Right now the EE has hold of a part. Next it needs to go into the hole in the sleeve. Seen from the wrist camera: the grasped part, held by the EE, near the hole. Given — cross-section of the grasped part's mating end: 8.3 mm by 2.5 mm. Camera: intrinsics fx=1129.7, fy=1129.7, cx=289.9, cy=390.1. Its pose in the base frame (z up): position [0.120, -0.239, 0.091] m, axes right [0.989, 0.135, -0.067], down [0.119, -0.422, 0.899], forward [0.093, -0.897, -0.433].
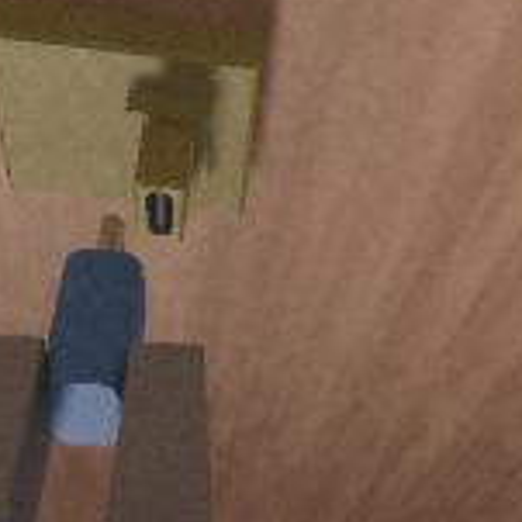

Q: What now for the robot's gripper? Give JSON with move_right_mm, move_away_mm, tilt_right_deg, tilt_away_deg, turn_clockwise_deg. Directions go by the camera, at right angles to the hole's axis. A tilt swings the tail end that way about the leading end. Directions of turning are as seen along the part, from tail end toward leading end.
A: {"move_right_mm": 4.5, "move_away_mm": 3.0, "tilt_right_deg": 0, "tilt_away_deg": 16, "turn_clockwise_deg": 3}
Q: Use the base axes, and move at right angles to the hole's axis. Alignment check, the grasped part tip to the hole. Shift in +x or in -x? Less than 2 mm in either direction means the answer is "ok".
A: +x
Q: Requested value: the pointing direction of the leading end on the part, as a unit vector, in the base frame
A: [-0.02, -0.28, -0.96]
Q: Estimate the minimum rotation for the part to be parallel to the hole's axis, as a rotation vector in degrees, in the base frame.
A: [16, -1, 0]
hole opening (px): [159, 214]
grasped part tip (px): [114, 242]
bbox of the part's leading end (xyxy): [101, 213, 126, 270]
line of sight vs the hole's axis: 56.3°
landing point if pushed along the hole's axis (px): [122, 193]
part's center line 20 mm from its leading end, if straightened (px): [87, 407]
